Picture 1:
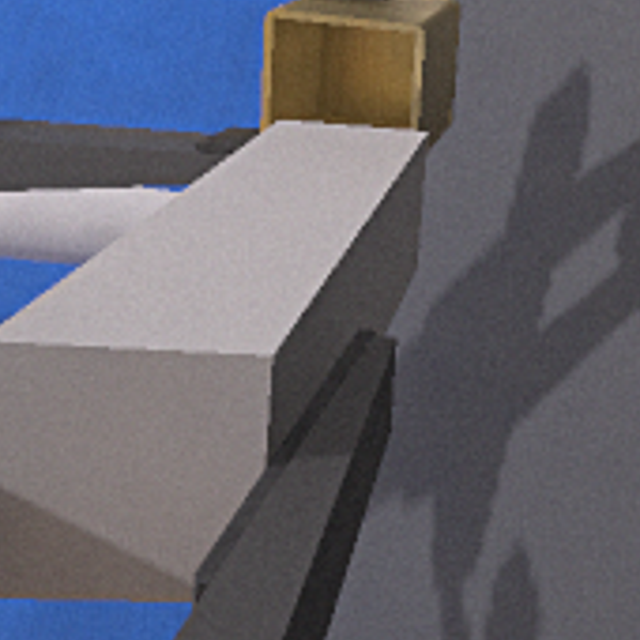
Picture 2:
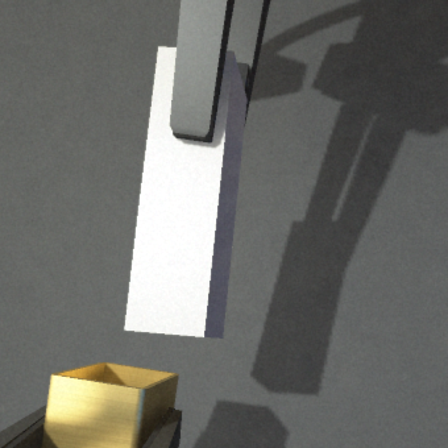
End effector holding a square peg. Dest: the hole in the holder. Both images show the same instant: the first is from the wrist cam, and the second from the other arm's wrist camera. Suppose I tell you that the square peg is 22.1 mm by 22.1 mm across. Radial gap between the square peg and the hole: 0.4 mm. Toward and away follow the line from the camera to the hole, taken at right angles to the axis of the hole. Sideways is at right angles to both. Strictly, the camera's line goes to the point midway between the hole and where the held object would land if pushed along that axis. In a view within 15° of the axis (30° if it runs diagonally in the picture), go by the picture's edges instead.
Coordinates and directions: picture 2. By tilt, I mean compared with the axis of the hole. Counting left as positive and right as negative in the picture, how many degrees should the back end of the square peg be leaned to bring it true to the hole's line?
-1.5°
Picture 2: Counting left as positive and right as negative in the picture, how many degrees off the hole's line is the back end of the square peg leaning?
1.5°
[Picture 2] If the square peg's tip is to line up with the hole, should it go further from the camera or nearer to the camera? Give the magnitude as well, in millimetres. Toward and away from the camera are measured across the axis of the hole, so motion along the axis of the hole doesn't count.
nearer, 0.8 mm
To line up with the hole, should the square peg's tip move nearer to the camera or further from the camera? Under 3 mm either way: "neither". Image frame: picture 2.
neither
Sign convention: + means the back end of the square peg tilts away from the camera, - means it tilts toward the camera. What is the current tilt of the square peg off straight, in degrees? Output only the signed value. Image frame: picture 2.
+6.1
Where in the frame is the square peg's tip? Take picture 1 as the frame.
(349,195)
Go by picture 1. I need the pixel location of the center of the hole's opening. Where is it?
(341,92)
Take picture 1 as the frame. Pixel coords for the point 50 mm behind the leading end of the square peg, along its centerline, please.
(248,320)
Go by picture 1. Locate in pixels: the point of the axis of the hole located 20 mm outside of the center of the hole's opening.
(296,126)
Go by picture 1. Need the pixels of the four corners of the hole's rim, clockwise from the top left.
(273,17), (415,32), (407,166), (267,151)
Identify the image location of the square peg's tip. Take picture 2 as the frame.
(178,334)
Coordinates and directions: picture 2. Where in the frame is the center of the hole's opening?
(121,374)
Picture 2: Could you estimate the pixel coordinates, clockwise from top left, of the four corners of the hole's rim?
(56,374), (105,362), (175,373), (142,387)
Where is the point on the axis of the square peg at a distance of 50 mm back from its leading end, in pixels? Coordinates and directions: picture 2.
(195,174)
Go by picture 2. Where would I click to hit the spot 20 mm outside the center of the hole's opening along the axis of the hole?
(131,305)
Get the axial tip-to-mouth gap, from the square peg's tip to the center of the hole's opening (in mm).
13.0 mm
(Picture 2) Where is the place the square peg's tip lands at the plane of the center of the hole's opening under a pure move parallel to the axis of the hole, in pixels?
(172,377)
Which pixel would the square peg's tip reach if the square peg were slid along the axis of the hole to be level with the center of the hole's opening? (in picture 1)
(374,169)
